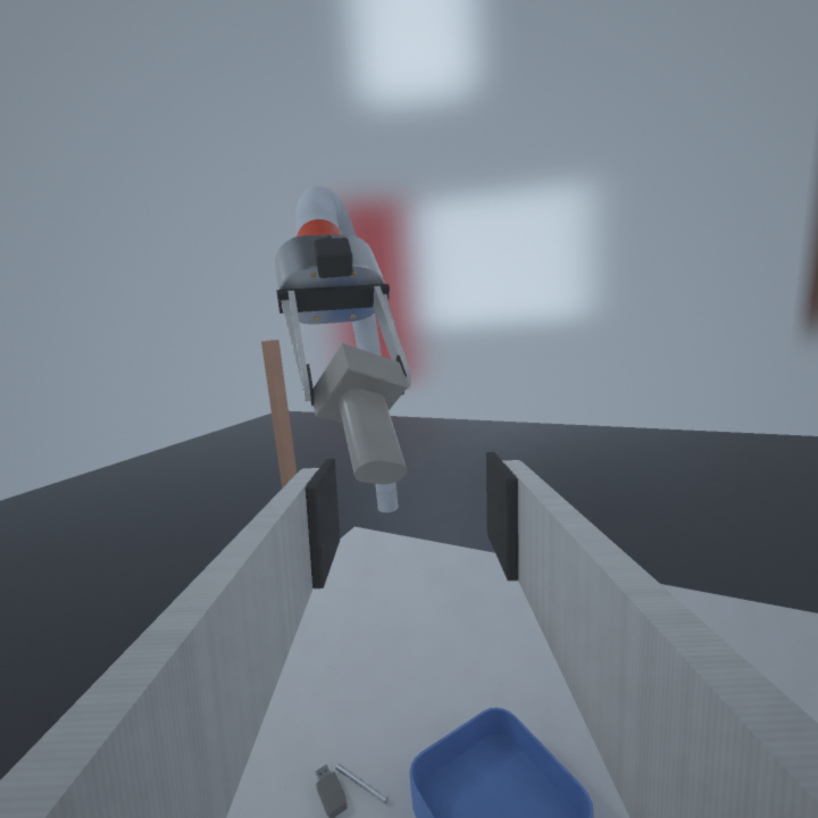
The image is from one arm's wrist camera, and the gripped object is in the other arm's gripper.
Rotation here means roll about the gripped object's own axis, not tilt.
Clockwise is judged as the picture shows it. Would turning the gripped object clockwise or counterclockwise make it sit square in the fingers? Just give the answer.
Counterclockwise
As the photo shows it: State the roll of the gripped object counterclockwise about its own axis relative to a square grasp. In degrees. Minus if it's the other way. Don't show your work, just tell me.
-29
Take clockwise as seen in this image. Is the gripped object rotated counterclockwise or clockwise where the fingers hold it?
Clockwise
